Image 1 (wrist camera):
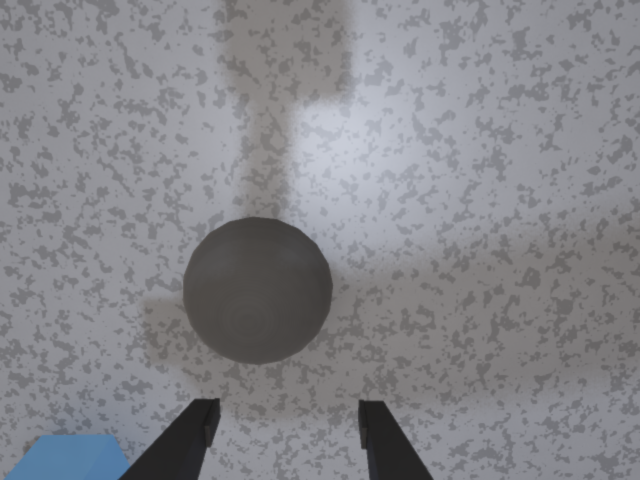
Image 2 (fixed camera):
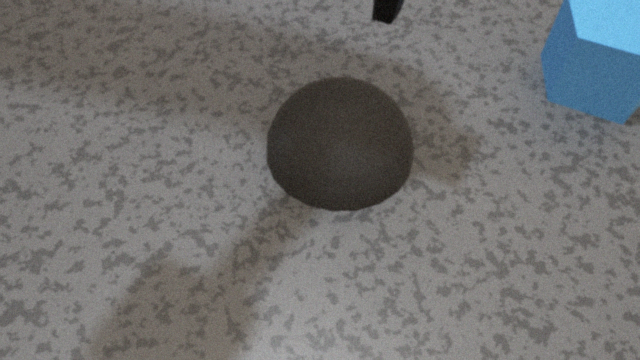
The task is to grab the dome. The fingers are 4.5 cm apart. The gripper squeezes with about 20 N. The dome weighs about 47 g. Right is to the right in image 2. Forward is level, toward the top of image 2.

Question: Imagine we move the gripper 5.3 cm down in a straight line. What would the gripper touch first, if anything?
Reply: The dome
